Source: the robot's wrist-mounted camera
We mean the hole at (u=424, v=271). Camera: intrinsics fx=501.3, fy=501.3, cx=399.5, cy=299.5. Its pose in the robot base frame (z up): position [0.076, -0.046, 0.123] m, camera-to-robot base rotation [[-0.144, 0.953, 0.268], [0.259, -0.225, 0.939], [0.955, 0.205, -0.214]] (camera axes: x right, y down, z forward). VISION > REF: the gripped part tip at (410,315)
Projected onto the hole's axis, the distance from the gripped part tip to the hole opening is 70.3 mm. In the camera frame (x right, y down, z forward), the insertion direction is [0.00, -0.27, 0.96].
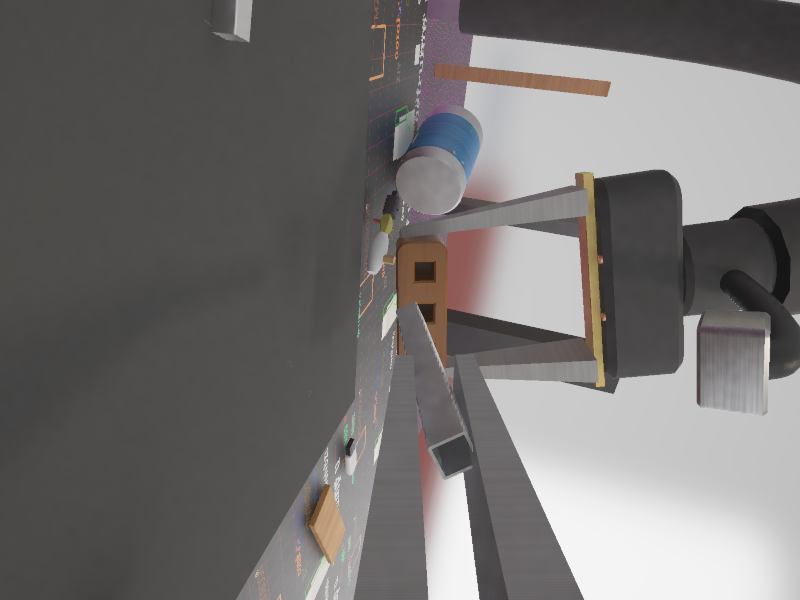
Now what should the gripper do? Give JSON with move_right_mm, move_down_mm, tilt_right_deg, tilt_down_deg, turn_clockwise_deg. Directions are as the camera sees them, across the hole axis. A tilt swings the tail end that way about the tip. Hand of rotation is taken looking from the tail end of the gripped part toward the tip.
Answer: {"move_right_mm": 9.9, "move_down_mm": -4.3, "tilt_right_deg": -4, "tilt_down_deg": 0, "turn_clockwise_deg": 24}

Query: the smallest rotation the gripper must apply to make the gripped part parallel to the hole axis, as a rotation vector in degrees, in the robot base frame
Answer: [4, 0, 1]

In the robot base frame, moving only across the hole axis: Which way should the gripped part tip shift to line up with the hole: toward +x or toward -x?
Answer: -x

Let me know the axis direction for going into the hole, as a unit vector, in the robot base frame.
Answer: [0.00, 0.96, -0.27]

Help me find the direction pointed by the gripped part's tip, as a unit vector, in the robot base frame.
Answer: [0.01, 0.94, -0.33]

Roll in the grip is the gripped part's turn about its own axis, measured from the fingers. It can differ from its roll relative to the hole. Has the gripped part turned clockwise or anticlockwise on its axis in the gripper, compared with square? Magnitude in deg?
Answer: anticlockwise, 24°
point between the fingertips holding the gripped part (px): (433,371)
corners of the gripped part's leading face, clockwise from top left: (395,310), (415,301), (424,320), (404,329)
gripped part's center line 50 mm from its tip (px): (423,358)
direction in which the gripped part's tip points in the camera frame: [-0.08, -0.27, 0.96]
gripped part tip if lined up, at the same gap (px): (432,306)
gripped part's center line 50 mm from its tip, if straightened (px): (413,358)
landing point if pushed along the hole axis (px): (407,279)
